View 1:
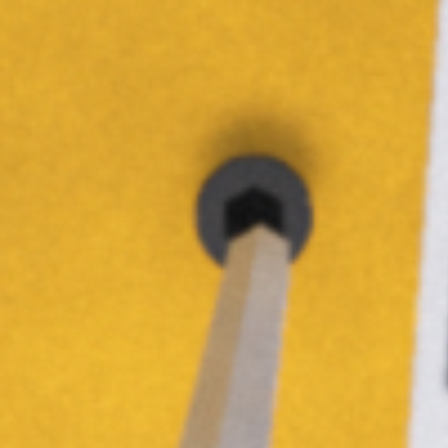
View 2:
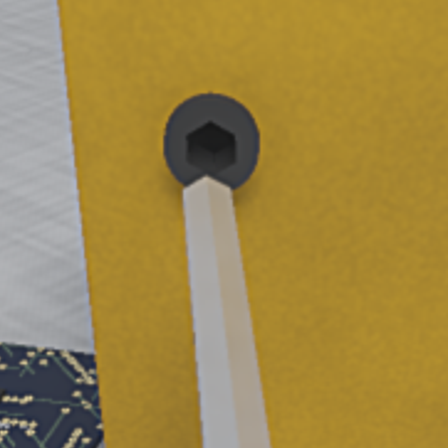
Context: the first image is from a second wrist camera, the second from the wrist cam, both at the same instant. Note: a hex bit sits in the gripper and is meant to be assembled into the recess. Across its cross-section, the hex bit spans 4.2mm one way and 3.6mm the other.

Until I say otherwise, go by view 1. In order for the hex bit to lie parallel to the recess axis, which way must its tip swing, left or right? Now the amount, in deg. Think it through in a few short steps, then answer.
Tip at (260, 258)
30 mm back along its center line: (230, 423)
If it were straight, that would be at (290, 437)
The difference has a component of 60.3 px left
At about 22.05 px/mm, that's 60.3 / 22.05 = 2.7 mm
Its tail end leans asin(2.7 / 30) = 5° that way, so its tip points right
So: left, 5°
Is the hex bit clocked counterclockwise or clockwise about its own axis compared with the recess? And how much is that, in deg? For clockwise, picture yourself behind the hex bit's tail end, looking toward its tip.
0°
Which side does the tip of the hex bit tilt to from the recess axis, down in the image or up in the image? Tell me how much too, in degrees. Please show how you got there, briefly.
Tip at (260, 258)
30 mm back along its center line: (230, 423)
If it were straight, that would be at (290, 437)
The difference has a component of 13.1 px up in the image
At about 20.61 px/mm, that's 13.1 / 20.61 = 0.6 mm
Its tail end leans asin(0.6 / 30) = 1° that way, so its tip points down in the image
So: down, 1°
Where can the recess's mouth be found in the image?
(254, 219)
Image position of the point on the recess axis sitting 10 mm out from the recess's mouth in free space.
(261, 259)
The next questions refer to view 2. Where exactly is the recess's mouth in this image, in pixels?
(211, 149)
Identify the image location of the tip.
(206, 200)
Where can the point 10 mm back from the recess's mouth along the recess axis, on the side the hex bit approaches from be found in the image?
(206, 197)
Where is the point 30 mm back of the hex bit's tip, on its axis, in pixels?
(232, 419)
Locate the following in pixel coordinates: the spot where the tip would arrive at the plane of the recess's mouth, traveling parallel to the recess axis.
(212, 150)
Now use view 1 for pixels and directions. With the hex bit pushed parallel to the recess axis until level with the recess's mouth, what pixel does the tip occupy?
(253, 217)
